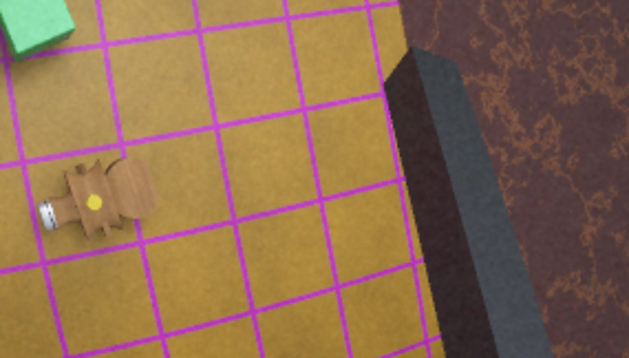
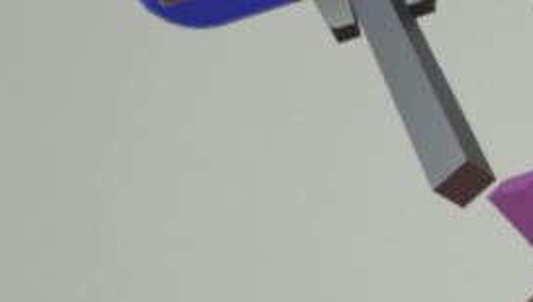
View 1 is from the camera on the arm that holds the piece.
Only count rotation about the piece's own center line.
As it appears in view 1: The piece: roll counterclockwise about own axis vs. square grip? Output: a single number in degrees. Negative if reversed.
-25
